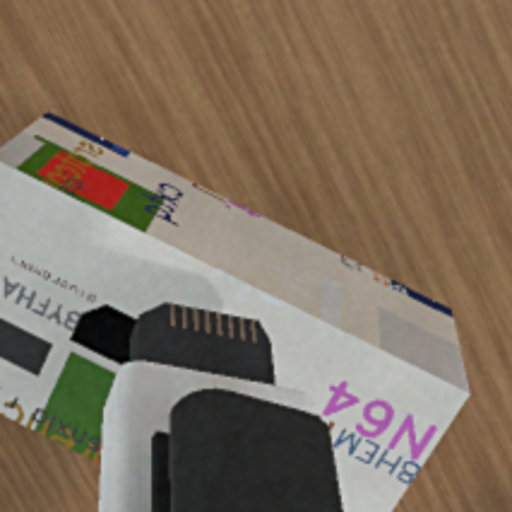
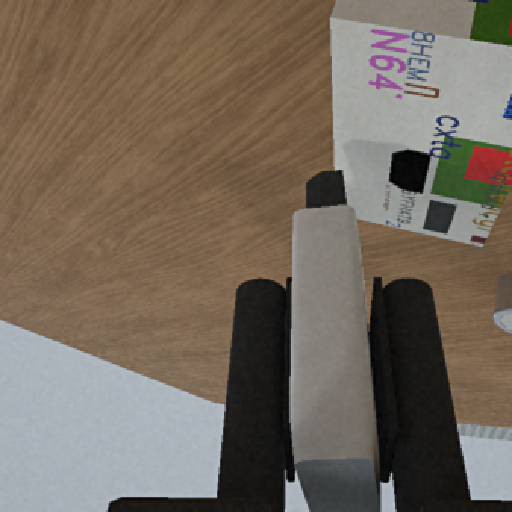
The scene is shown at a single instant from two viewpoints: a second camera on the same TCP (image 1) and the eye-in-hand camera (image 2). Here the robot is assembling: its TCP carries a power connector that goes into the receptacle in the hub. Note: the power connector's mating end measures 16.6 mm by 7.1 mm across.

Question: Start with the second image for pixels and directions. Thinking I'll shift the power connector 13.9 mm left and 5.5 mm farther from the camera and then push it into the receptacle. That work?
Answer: No. That move goes the wrong way. Tilt the power connector's rear end 14° left and 20° farther from the camera, pivoting on its tip. Roll it 7° clockwise, as seen from its rear end. Shift the power connector 13.9 mm right and 5.5 mm farther from the camera. Then slide it straight in.
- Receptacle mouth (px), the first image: (134, 345)
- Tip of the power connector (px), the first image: (203, 330)
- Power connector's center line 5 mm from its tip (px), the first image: (205, 361)
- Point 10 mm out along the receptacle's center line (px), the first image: (118, 377)
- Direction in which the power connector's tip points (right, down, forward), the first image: [0.02, -0.66, 0.75]
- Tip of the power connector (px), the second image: (328, 201)
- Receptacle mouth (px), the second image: (408, 171)
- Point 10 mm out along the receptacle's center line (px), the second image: (399, 214)
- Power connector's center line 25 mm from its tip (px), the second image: (332, 313)
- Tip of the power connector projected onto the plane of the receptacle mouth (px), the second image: (344, 141)
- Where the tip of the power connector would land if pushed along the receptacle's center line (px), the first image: (217, 287)
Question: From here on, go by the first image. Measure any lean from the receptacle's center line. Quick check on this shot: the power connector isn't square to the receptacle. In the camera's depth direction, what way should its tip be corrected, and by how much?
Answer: Away from the camera, 18°
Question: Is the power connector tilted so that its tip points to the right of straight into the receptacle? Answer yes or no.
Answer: no
